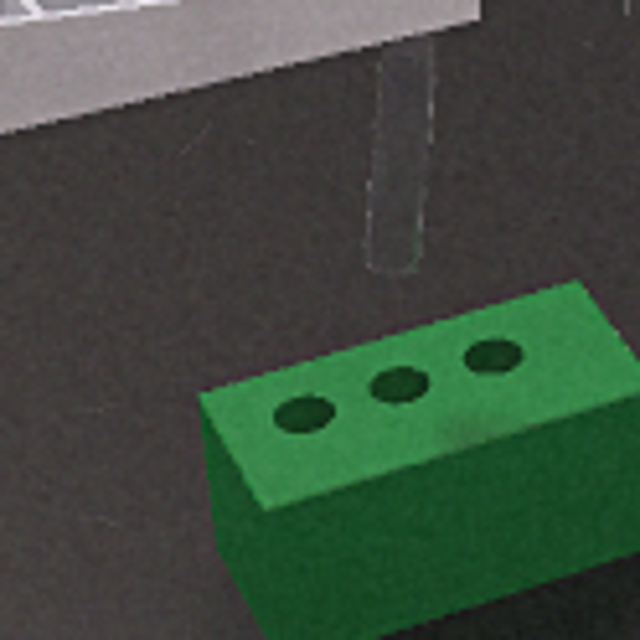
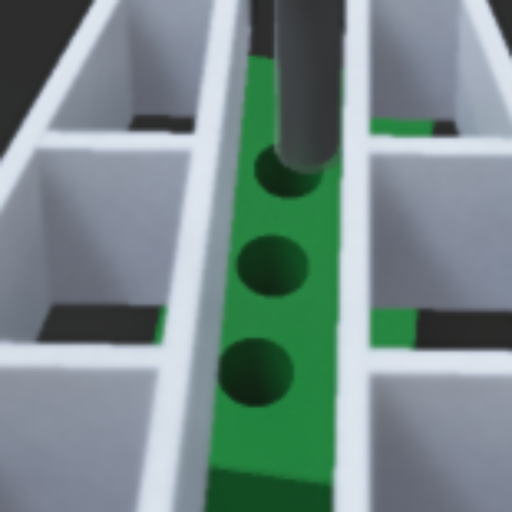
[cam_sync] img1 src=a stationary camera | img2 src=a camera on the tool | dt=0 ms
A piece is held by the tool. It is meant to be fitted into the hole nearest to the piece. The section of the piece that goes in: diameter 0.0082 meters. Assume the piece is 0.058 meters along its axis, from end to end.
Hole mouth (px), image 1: (399, 385)
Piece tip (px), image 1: (390, 265)
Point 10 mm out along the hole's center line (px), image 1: (394, 331)
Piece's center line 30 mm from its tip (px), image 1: (407, 79)
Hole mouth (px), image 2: (272, 265)
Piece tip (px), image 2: (310, 153)
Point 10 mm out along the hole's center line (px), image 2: (277, 218)
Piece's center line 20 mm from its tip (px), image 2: (310, 15)
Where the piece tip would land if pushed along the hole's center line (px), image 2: (296, 271)
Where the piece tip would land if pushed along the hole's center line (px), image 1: (404, 397)
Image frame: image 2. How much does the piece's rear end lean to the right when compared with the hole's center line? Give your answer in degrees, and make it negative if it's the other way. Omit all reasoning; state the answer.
-5
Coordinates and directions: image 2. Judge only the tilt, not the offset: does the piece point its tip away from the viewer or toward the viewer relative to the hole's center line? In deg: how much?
Toward, 12 deg
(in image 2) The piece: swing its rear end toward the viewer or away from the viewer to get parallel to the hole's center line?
Toward
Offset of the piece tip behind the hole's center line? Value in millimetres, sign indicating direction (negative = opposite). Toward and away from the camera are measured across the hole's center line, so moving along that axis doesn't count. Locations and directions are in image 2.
-0.6
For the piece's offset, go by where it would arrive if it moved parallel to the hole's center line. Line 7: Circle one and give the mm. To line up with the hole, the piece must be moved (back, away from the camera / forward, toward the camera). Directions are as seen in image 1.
Back, away from the camera, 3.1 mm
